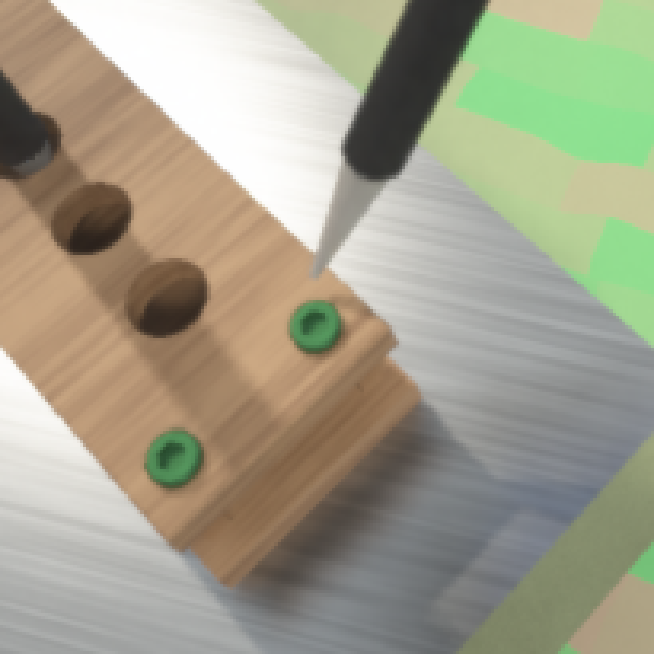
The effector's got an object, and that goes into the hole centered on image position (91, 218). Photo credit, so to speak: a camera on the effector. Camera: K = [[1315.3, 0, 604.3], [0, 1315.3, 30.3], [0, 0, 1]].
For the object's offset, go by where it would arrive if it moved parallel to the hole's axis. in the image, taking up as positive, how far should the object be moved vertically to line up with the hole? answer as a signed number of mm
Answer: +8 mm
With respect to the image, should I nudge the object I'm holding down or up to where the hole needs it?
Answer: up
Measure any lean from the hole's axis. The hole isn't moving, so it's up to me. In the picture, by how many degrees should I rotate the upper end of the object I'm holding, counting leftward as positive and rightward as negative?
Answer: 26°
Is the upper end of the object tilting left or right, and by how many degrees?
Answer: Right, 26 degrees
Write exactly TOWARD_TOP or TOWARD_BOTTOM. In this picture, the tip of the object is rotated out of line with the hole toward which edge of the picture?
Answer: TOWARD_BOTTOM
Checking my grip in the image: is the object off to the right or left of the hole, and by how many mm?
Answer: Right, 27 mm
